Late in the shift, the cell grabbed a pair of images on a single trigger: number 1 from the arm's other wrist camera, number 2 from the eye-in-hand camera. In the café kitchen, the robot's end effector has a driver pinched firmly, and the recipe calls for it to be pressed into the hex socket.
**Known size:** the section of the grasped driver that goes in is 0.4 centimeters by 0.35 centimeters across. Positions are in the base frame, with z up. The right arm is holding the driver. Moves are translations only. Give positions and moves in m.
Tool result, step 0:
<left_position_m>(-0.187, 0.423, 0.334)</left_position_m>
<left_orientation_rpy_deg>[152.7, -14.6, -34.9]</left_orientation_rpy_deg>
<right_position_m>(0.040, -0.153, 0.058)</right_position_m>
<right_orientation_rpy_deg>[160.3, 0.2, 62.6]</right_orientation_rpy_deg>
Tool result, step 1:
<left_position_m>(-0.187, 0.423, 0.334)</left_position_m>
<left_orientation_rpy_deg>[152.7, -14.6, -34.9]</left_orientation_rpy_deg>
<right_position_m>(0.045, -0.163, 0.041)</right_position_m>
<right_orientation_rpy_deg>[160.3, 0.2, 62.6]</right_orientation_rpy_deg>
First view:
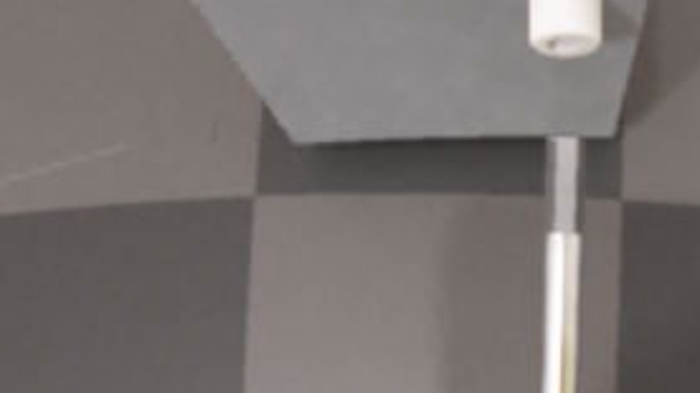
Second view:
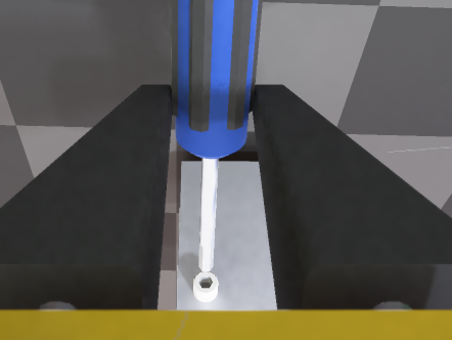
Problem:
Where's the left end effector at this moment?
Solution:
(-0.187, 0.423, 0.334)
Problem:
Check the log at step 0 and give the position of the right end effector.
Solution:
(0.040, -0.153, 0.058)
